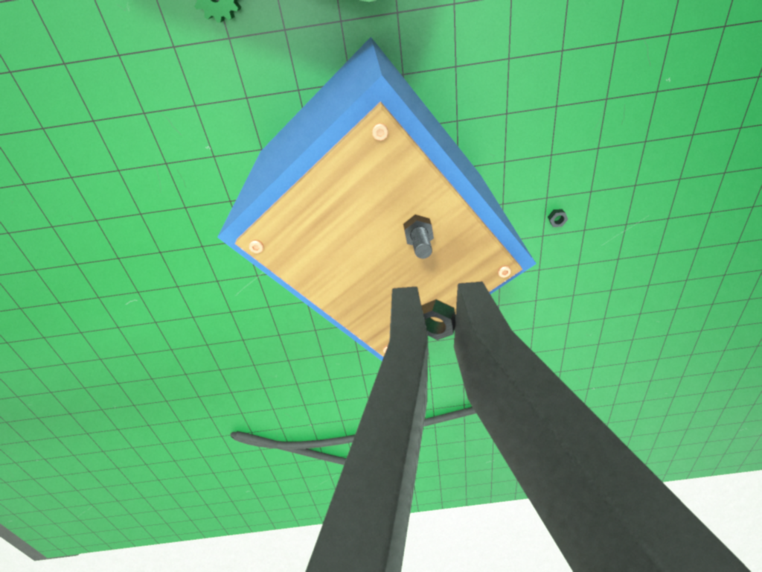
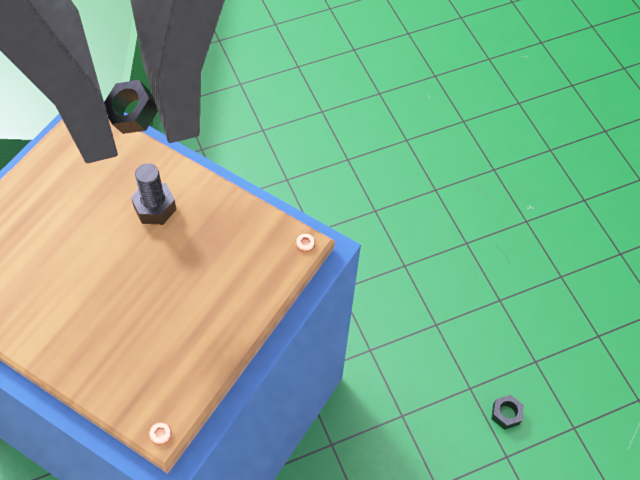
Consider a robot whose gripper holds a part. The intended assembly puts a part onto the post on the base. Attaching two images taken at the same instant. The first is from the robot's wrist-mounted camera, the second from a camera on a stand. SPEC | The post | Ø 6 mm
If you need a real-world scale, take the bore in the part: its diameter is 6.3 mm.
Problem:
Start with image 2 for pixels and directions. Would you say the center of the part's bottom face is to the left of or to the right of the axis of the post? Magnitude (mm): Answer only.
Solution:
0.9 mm right
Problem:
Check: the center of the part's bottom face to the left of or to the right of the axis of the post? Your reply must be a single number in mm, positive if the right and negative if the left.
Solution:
+0.9
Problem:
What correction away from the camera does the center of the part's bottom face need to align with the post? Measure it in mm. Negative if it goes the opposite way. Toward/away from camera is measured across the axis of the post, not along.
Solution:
+3.6
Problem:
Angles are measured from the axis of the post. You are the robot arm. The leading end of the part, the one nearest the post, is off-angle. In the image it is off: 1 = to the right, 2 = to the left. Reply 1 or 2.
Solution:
1
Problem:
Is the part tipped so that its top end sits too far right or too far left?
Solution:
left
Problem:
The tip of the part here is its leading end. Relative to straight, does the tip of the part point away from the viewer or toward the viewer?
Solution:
away
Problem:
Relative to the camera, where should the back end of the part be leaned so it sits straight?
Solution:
Away from the camera
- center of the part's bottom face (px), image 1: (438, 313)
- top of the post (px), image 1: (423, 251)
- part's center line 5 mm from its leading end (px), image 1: (434, 325)
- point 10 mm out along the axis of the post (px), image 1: (427, 268)
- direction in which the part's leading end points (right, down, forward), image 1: [0.32, -0.62, 0.72]
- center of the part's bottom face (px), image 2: (137, 112)
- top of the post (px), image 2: (146, 172)
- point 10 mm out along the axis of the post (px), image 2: (141, 147)
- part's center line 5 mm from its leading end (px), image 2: (125, 102)
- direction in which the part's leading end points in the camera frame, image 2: [0.31, 0.32, 0.90]
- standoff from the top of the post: 27.0 mm
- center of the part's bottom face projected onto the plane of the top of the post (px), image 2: (153, 183)
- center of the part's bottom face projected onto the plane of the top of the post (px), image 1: (425, 260)
